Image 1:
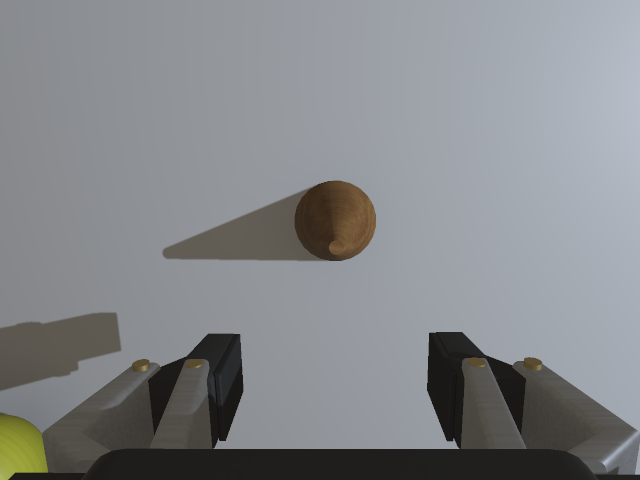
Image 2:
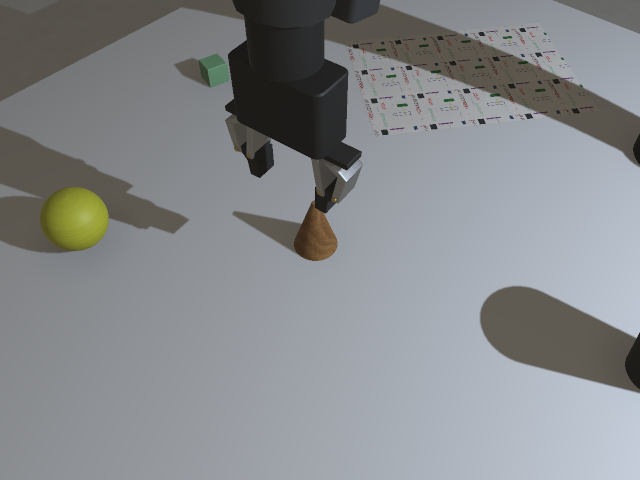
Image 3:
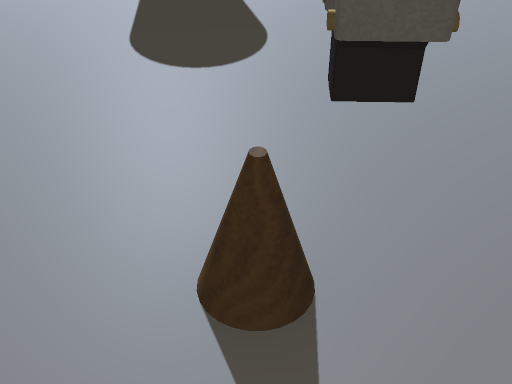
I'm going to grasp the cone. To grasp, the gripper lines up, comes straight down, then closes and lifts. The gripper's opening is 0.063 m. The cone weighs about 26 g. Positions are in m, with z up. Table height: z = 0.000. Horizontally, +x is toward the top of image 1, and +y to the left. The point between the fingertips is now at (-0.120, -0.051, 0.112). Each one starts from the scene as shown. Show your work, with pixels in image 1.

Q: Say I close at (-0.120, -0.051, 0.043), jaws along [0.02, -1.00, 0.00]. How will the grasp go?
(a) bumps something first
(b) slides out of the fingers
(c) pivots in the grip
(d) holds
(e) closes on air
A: Open fingertips: (270, 294) and (397, 293)
Their height above the table: 0.043 m
Way in: clear.
Between the pads: nothing. They close 0.008 m to the side of it.
Answer: e

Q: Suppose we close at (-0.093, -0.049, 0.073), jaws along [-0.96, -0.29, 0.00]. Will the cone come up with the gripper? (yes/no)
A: Open fingertips: (308, 182) and (352, 324)
Their height above the table: 0.073 m
Way in: clear.
Between the pads: nothing. They close 0.008 m short of it.
Answer: no

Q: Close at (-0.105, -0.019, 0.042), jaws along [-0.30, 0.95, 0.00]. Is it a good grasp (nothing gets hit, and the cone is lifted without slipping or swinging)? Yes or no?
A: Open fingertips: (210, 282) and (331, 245)
Their height above the table: 0.042 m
Way in: a finger hits the cone at (334, 254).
Answer: No

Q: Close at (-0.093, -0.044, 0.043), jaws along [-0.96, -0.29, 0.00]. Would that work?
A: Open fingertips: (301, 176) and (339, 299)
Their height above the table: 0.043 m
Way in: clear.
The fingers overlap it by 0.022 m from their tips.
Width at the pads: 0.019 m
Once gripped, the pads press on it about 15° from head-on.
Weight: about 26 g
Center of mass: (335, 227), 0.003 m horizontally from the middle of where it's gripped
The pads can hold that.
Answer: Yes.

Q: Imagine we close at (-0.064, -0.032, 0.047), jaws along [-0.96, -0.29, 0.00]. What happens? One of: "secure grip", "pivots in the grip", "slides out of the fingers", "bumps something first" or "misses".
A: Open fingertips: (272, 110) and (314, 243)
Their height above the table: 0.047 m
Way in: a finger hits the cone at (336, 249).
Answer: bumps something first

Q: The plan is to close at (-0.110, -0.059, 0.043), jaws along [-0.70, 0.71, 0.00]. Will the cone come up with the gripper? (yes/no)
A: Open fingertips: (305, 317) and (398, 230)
Their height above the table: 0.043 m
Way in: clear.
The fingers overlap it by 0.006 m from their tips.
They only catch its edge, so the first finger pushes it aside.
Answer: no

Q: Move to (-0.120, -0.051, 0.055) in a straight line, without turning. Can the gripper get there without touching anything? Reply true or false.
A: Path of the gripper's tip: (334, 361) to (333, 303)
Height above the table: 0.112 m to 0.055 m
Nothing is in the way.
Answer: true
